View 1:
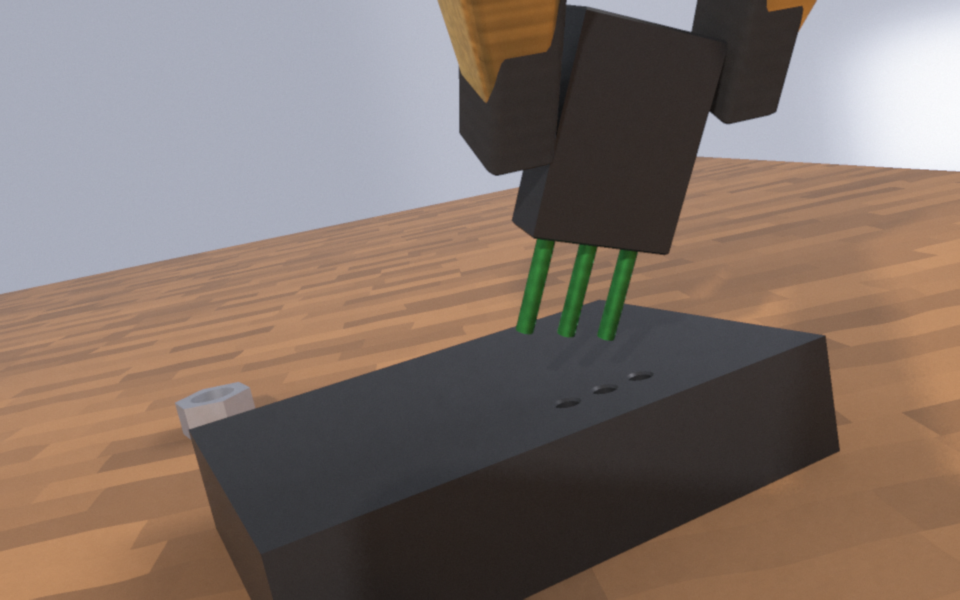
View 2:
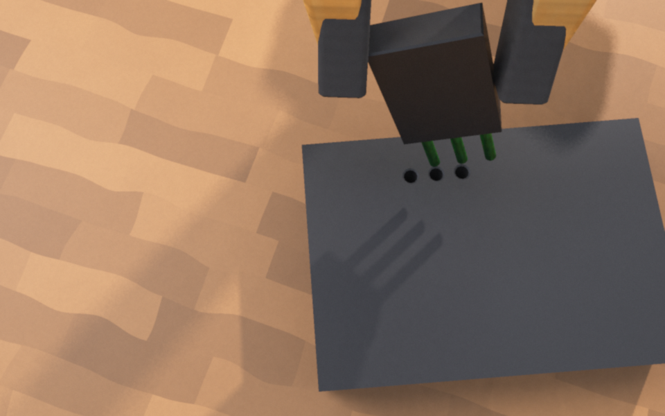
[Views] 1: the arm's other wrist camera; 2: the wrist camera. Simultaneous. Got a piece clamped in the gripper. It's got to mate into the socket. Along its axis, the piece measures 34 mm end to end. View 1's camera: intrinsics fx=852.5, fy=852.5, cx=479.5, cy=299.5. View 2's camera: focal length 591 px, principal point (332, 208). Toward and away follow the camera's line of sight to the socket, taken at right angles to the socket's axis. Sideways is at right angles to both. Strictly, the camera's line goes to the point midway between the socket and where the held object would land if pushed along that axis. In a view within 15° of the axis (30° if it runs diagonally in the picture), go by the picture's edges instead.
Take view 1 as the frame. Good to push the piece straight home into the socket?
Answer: Not yet. Swing the piece's upper end 23.5 degrees left and 4.6 degrees away from the camera, pivoting on its lower end. Turn it 7.2 degrees counterclockwise, as seen from its upper end. Move the piece 0.31 cm right and 0.19 cm away from the camera. Then slide it straight in.
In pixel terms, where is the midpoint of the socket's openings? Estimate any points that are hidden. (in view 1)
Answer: (604, 389)
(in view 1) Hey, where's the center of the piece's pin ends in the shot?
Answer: (565, 334)
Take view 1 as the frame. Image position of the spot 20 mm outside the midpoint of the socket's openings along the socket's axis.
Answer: (573, 217)
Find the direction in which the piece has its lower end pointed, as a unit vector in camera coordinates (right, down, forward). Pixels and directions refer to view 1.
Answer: [-0.21, 0.93, 0.29]
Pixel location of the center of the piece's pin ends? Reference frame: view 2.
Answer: (462, 159)
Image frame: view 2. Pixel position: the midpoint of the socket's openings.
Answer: (436, 174)
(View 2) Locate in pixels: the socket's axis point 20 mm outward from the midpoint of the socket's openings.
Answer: (454, 135)
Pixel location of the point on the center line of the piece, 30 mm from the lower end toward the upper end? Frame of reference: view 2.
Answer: (428, 46)
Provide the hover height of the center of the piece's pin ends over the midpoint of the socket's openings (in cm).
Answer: 0.76 cm
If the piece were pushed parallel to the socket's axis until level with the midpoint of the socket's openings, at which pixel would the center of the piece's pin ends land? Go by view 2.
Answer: (454, 172)
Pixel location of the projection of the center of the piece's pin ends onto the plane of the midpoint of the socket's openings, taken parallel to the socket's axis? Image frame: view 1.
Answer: (577, 398)
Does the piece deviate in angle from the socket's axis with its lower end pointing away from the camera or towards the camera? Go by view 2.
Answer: towards
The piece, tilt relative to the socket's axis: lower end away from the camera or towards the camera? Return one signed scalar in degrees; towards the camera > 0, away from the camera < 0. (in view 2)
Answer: 3.4
